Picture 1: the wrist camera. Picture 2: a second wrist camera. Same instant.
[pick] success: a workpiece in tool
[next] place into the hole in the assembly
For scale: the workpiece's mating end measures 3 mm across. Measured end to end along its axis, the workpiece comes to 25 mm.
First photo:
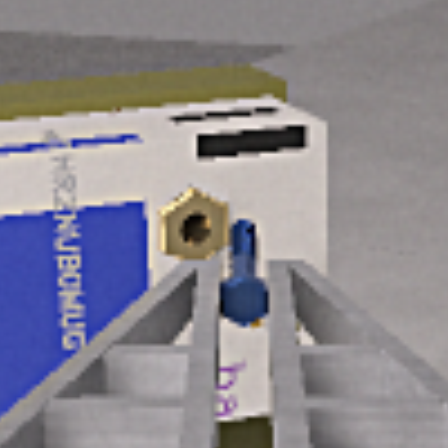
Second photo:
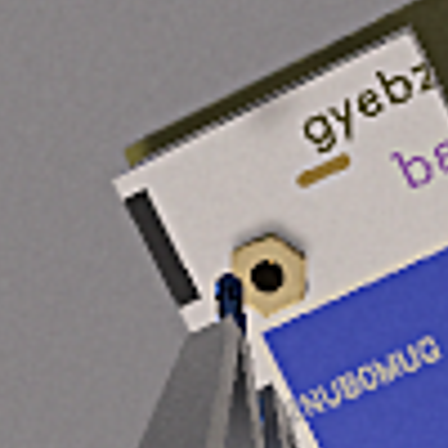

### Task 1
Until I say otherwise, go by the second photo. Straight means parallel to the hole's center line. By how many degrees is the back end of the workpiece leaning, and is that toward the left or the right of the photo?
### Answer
9°, toward the right.

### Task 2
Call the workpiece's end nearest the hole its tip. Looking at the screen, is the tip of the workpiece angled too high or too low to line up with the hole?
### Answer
Too high

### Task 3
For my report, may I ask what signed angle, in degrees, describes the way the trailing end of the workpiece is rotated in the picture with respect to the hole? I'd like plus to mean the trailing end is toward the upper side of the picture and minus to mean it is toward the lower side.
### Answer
-17°
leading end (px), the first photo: [243, 231]
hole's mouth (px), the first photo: [195, 229]
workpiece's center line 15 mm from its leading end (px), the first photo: [243, 271]
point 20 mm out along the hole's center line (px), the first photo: [252, 275]
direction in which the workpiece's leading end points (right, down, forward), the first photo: [0.01, -0.30, 0.95]
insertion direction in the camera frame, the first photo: [-0.32, -0.27, 0.91]
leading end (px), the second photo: [229, 285]
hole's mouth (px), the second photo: [267, 276]
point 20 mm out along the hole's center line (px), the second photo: [246, 319]
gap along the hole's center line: 10 mm
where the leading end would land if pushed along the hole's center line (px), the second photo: [241, 265]
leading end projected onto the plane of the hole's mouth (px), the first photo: [214, 209]

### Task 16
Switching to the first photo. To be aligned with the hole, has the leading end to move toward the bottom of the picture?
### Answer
yes

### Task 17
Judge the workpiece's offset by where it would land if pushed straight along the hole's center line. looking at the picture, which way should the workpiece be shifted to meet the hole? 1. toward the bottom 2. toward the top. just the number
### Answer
1
